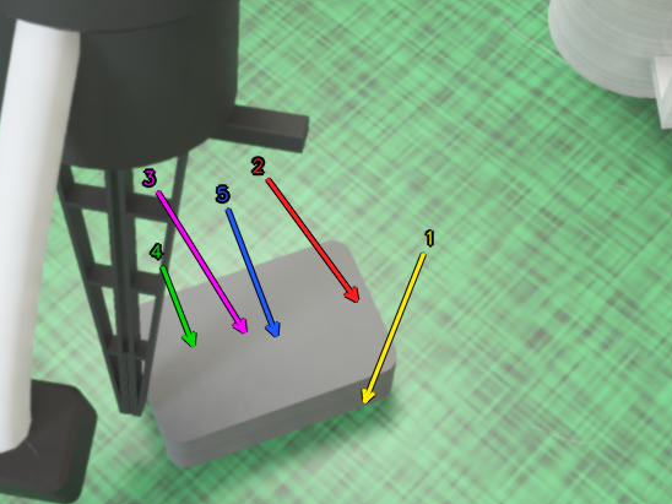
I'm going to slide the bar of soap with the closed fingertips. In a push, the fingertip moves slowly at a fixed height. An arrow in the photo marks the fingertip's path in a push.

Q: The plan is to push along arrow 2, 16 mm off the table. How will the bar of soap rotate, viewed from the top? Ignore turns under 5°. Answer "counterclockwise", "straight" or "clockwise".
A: clockwise
